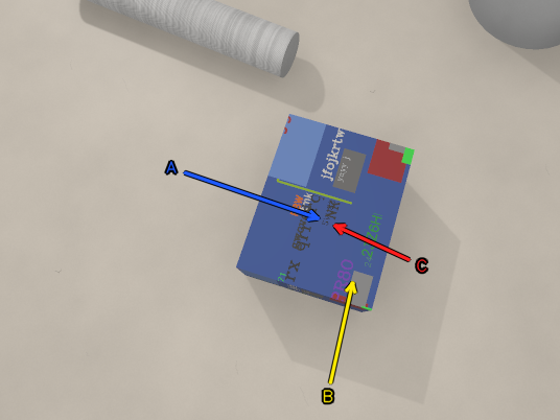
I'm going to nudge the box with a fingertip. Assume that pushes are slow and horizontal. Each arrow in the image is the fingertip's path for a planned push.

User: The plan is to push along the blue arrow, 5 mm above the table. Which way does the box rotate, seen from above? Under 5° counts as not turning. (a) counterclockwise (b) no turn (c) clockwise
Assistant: b
